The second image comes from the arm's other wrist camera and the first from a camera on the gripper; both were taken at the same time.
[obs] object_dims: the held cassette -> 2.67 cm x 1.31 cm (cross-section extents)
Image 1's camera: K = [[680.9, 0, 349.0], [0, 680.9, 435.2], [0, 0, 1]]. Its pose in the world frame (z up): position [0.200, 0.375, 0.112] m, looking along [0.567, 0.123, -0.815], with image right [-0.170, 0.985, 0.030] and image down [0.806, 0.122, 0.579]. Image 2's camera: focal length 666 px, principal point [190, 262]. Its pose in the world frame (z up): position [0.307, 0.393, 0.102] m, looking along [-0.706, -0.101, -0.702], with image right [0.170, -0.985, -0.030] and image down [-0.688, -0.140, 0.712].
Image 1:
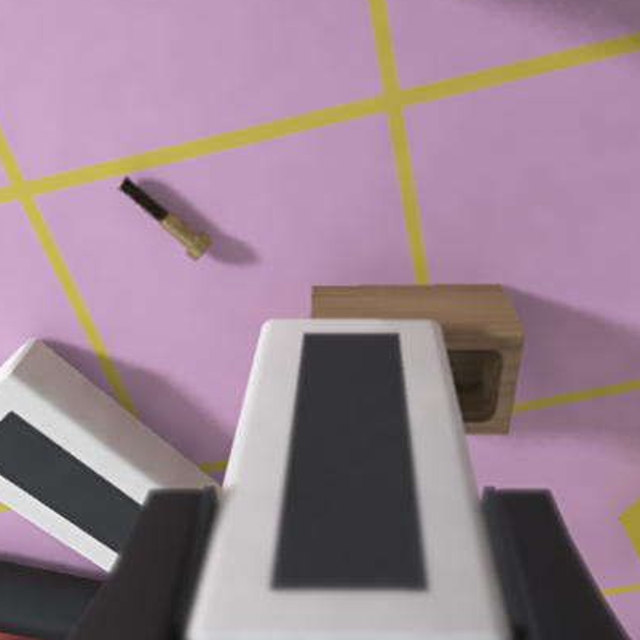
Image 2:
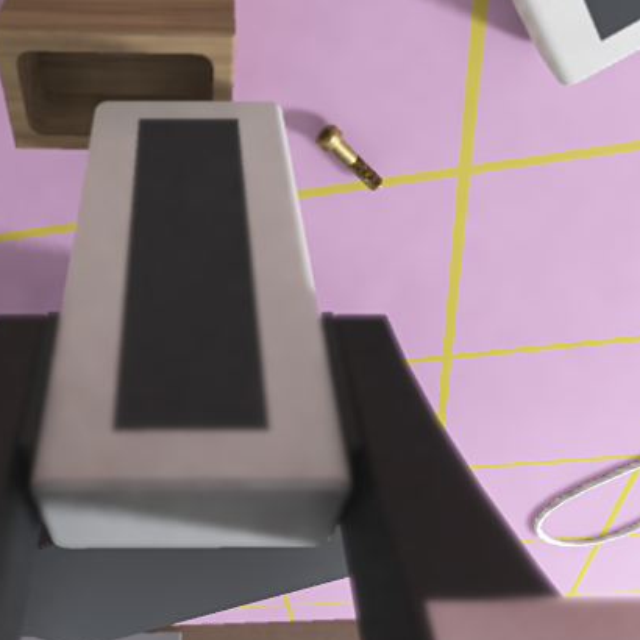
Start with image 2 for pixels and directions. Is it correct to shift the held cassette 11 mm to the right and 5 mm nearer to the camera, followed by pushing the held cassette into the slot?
Not yet. That move goes the wrong way. Swing the held cassette's tail end 2° to the left, pivoting on its tip. Move the held cassette 11 mm to the left and 5 mm nearer to the camera. Then slide it straight in.
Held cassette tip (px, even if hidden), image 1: [351, 356]
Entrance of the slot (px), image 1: [414, 388]
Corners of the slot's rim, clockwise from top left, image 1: [328, 351], [505, 349], [494, 422], [330, 425]
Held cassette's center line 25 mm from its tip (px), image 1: [350, 454]
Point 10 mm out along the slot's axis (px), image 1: [422, 423]
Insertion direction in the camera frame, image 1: [-0.03, -0.58, 0.81]
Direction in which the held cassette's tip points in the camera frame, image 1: [0.01, -0.58, 0.81]
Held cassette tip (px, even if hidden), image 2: [188, 137]
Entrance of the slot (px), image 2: [117, 96]
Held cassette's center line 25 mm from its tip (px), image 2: [189, 255]
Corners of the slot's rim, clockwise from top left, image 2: [13, 50], [214, 53], [211, 138], [30, 135]
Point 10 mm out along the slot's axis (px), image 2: [109, 137]
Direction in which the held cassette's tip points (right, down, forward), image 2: [-0.01, -0.71, 0.70]
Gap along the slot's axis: 1 mm
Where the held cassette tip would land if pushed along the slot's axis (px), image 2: [188, 134]
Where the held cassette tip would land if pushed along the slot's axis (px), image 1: [351, 354]
